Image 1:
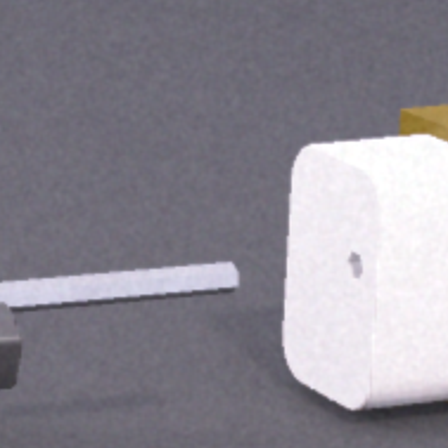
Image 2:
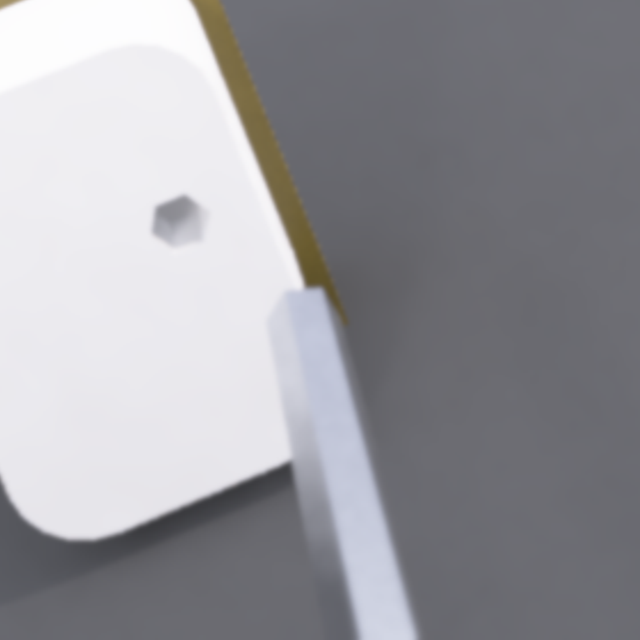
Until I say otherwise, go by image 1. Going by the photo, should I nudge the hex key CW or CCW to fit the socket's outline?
Nudge it 20.5° CCW.
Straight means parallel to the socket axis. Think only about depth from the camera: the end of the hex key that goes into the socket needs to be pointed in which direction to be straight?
Away from the camera
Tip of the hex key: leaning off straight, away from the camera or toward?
Toward
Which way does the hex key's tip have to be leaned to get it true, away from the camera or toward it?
Away
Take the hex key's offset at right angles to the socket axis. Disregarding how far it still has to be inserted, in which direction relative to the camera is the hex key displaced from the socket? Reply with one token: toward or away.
toward
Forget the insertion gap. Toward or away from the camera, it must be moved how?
Away from the camera
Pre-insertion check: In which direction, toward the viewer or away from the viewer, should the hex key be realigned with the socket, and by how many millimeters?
Away from the viewer, 9 mm
